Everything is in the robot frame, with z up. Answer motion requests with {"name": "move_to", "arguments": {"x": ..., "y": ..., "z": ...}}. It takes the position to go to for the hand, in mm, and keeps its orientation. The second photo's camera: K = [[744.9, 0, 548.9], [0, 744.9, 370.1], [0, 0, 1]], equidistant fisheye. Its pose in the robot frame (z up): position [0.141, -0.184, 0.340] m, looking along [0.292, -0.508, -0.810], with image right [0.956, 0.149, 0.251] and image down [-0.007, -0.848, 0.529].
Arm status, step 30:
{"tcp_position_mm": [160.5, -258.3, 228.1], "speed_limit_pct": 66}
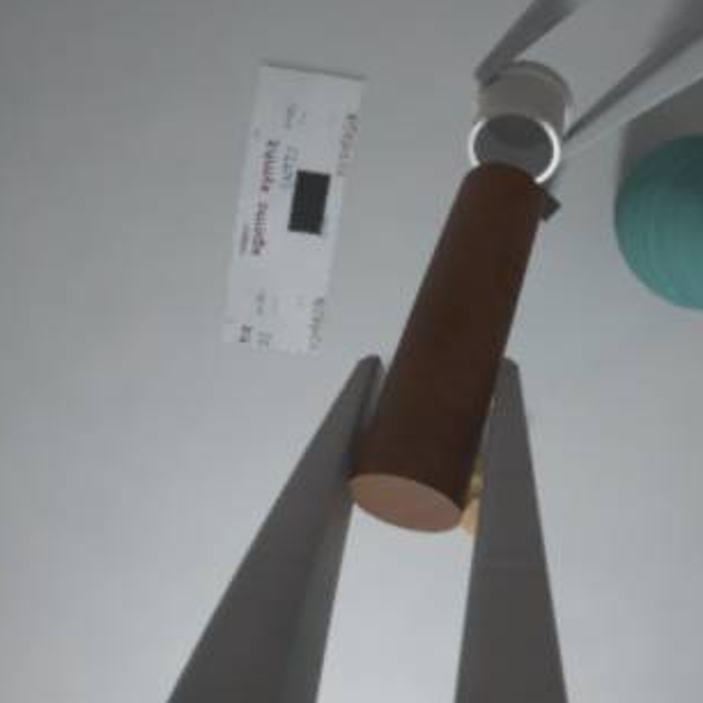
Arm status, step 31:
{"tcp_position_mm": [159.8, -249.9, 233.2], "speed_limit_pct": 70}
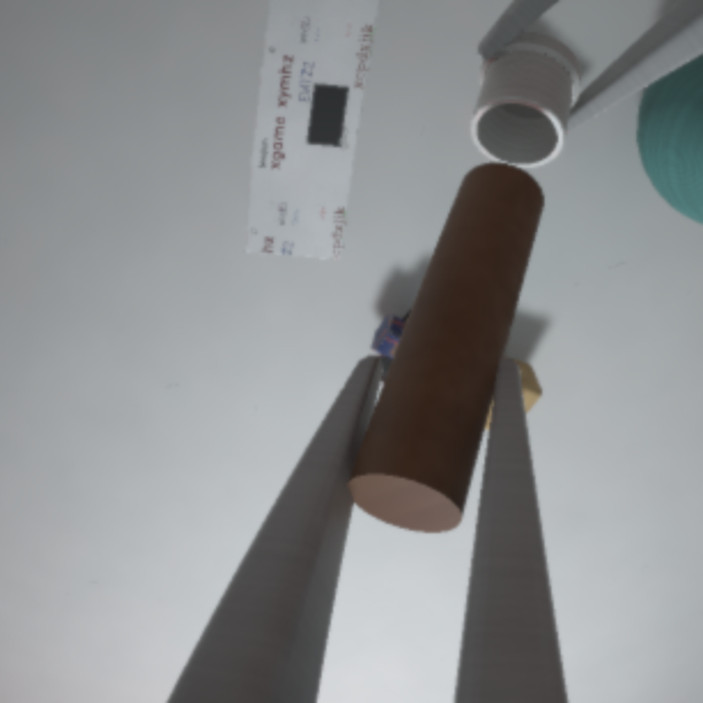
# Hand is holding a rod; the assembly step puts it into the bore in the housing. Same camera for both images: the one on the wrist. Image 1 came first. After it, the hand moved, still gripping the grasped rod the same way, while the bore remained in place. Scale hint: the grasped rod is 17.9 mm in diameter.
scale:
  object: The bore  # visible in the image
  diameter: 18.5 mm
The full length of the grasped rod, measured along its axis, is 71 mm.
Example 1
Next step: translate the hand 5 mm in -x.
{"name": "move_to", "arguments": {"x": 154.8, "y": -249.9, "z": 233.2}}

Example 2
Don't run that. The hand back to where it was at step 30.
{"name": "move_to", "arguments": {"x": 160.5, "y": -258.3, "z": 228.1}}
